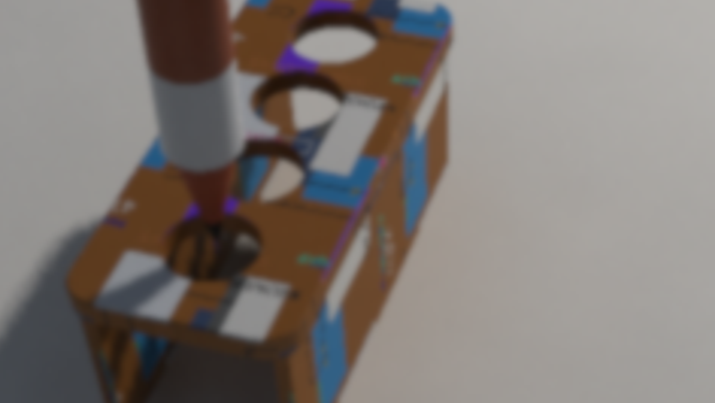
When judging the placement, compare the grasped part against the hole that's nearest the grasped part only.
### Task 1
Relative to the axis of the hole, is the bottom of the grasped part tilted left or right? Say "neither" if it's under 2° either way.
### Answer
neither
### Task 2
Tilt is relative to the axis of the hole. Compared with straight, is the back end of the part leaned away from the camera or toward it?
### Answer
Toward the camera
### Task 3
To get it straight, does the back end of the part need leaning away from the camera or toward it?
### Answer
Away from the camera
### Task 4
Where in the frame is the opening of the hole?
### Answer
x=211, y=246
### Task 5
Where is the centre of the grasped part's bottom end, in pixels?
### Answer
x=215, y=237
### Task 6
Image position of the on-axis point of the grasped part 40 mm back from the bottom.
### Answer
x=190, y=57
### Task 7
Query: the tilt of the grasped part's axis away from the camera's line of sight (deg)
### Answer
44°
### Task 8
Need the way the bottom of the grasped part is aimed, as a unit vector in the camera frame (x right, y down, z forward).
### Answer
[-0.02, 0.58, 0.82]
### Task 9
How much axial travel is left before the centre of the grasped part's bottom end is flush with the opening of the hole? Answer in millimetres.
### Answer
1.4 mm
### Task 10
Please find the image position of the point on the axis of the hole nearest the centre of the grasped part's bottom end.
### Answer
x=210, y=240
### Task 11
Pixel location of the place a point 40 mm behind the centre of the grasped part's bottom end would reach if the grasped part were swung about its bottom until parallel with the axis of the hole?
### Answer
x=182, y=48
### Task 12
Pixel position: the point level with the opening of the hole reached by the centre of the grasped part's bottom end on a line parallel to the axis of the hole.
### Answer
x=216, y=243
